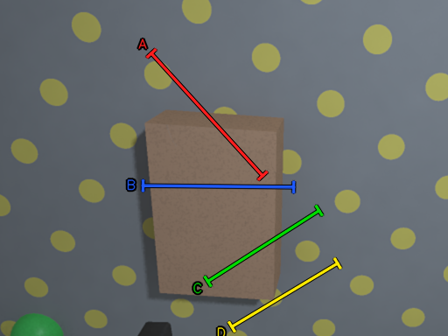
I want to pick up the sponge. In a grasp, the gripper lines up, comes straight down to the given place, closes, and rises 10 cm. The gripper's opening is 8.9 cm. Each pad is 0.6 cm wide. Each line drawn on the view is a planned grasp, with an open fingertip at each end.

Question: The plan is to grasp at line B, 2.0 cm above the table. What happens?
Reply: It's held firmly, and lifts cleanly.
